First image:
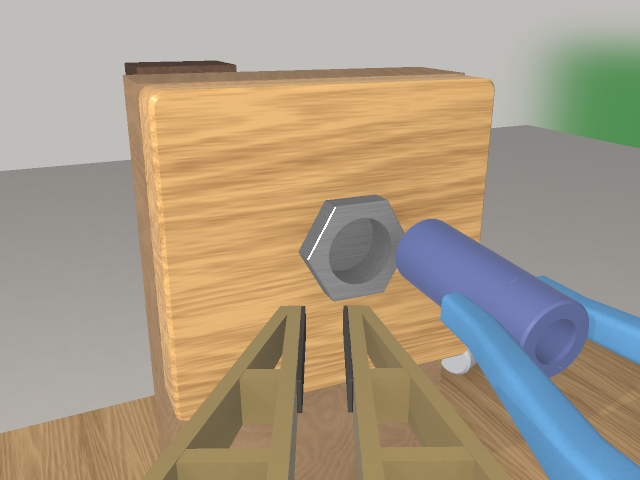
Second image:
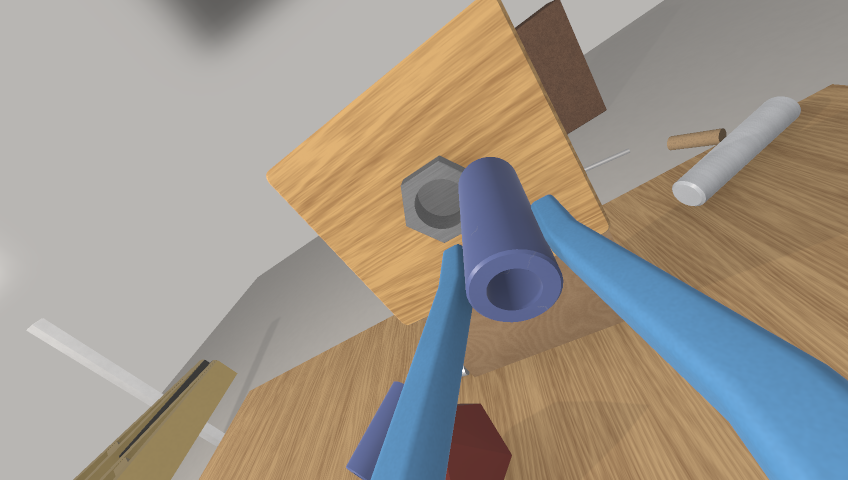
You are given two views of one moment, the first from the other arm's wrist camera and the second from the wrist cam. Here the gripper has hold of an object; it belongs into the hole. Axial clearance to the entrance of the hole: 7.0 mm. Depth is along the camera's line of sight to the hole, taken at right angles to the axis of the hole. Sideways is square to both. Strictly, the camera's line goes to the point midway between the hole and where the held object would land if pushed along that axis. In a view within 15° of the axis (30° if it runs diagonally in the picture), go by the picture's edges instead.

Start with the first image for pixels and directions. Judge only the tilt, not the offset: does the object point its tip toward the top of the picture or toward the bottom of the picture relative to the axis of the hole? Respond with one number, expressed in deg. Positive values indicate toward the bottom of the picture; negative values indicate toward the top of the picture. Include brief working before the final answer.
Tip at (425, 251)
50 mm back along its center line: (506, 307)
If it were straight, that would be at (507, 299)
The difference has a component of 6.8 px toward the bottom of the picture
At about 2.99 px/mm, that's 6.8 / 2.99 = 2.3 mm
Its back end leans asin(2.3 / 50) = 3° that way, so its tip points toward the top of the picture
=> -3

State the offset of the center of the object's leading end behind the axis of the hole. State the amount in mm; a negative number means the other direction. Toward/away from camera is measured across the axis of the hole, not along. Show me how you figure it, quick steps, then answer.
The first image: tip at (425, 251), hole at (360, 251)
The second image: tip at (487, 185), hole at (441, 205)
Let g be the gap along the axis, d the offset away from the first image's camera, and s the offset downward in the first image
s ≈ -14.3 mm
In the first image it looks 21.0 mm out along the axis: 0.56 g + 0.83 d + 0.04 s = 21.0
In the second image it looks 20.6 mm across the axis (right is positive): 1.0 d + 0.05 s = 20.6
Solving: g = 6.9 mm, d = 21.3 mm
=> 21.3

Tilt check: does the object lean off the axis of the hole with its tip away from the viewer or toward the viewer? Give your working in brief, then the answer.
Tip at (425, 251)
50 mm back along its center line: (506, 307)
If it were straight, that would be at (507, 299)
The difference has a component of 3.4 px away from the viewer
At about 2.1 px/mm, that's 3.4 / 2.1 = 1.6 mm
Its back end leans asin(1.6 / 50) = 2° that way, so its tip points toward the viewer
=> toward

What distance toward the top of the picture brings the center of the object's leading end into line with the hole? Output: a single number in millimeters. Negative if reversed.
-14.3
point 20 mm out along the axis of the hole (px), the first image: (385, 269)
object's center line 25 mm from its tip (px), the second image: (494, 210)
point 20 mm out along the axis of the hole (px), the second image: (439, 223)
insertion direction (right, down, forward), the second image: [0.08, -0.51, 0.86]
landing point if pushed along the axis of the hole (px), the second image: (486, 180)
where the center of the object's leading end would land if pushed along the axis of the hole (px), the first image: (416, 245)

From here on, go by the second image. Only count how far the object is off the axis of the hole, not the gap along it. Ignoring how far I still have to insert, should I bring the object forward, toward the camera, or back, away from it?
I should bring it back.

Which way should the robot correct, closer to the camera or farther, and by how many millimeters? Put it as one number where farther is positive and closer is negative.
+11.9 mm
